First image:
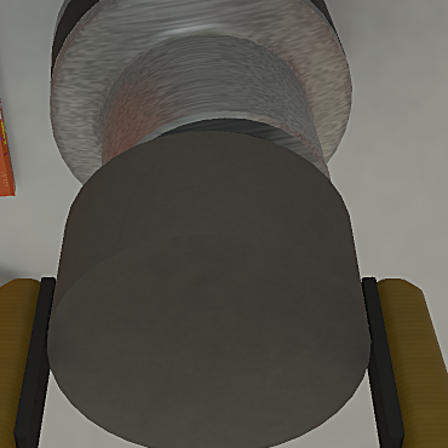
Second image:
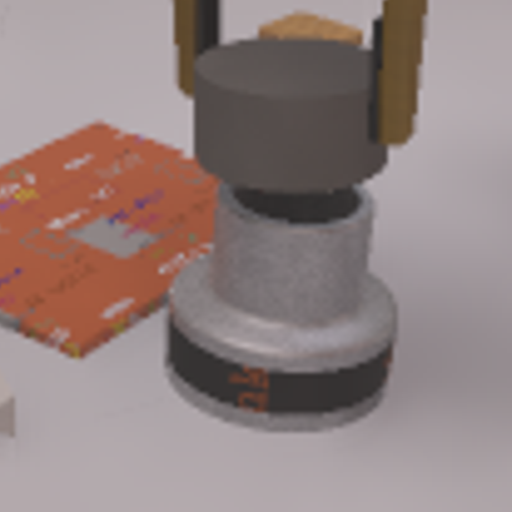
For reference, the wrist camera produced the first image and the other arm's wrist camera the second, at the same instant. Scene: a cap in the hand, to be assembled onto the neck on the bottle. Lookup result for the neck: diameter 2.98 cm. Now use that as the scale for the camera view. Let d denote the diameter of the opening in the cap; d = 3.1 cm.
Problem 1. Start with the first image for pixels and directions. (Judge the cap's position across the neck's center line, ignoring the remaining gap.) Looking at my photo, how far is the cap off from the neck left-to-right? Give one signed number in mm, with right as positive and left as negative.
-2.0 mm
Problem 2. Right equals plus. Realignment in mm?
2.0 mm
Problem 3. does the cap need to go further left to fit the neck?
no
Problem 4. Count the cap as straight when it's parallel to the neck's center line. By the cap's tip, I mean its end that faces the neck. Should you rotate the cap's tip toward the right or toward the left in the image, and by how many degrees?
Toward the left, 5°
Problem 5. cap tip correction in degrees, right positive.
-5
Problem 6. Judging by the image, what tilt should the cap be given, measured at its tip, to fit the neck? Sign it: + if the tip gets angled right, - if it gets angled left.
-5°
